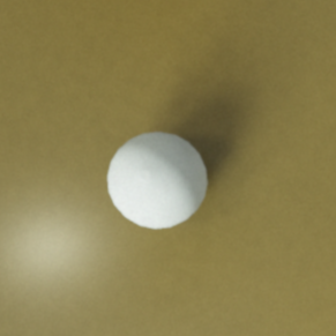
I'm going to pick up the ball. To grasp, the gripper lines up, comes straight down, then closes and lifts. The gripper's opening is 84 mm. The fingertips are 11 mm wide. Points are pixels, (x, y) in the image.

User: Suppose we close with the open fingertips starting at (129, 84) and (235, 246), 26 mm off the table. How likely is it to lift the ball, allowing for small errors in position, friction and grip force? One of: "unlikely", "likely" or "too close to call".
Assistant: too close to call
